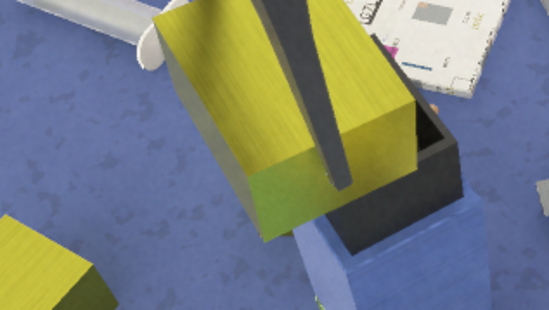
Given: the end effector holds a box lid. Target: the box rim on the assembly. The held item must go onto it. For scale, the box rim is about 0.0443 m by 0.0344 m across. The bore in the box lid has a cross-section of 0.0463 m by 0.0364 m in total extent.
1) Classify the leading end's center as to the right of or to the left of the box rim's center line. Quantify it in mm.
16.1 mm left
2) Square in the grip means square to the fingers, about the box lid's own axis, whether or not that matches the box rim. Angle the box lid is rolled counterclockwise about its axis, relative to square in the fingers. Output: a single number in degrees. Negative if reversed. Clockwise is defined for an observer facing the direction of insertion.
0
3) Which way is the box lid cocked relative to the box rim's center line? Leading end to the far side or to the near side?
Far side
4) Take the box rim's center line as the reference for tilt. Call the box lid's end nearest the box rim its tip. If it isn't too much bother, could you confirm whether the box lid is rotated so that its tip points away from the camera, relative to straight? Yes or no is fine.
Yes
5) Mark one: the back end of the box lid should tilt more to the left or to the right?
left
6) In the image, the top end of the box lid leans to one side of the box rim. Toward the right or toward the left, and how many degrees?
Toward the right, 4°
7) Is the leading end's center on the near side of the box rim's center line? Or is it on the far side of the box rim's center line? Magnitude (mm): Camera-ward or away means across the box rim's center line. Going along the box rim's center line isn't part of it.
5.3 mm to the near side
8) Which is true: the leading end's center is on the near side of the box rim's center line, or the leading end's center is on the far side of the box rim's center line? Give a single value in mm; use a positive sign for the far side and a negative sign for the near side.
-5.3
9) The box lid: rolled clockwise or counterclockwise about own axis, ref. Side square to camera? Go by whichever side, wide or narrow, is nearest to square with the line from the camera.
Counterclockwise
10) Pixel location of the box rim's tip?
x=356, y=113
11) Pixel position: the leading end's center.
x=294, y=130
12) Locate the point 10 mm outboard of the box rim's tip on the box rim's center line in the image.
x=350, y=89
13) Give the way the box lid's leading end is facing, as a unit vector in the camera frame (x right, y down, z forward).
[-0.05, 0.52, 0.85]
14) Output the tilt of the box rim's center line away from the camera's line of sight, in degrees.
39
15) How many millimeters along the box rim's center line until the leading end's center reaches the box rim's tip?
5.9 mm
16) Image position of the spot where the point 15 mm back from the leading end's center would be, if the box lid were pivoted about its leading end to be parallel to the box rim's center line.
x=282, y=92
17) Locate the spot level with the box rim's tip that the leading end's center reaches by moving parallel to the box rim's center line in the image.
x=299, y=144
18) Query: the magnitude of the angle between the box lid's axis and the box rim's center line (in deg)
5
